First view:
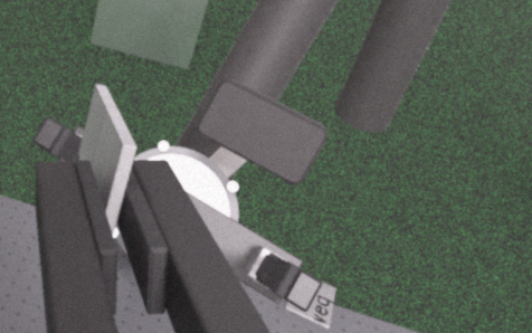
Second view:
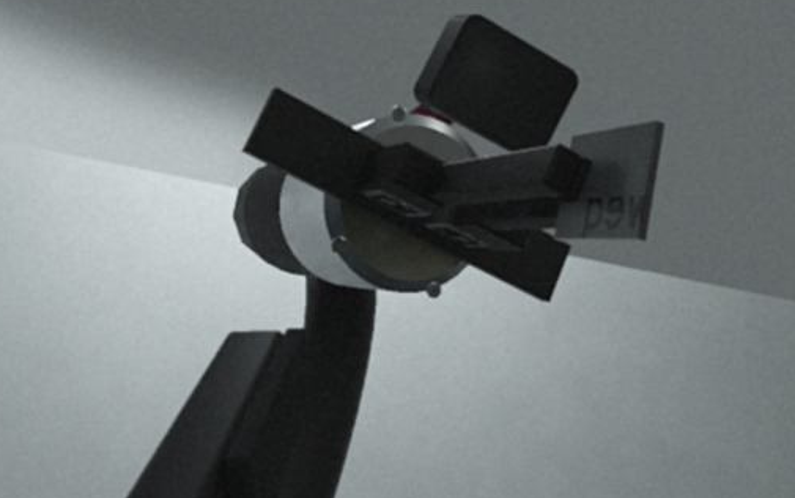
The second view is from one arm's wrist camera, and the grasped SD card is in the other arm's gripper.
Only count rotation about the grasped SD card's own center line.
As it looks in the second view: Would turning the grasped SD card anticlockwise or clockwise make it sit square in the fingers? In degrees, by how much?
13° clockwise
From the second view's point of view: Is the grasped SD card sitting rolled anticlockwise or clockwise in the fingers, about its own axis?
Anticlockwise
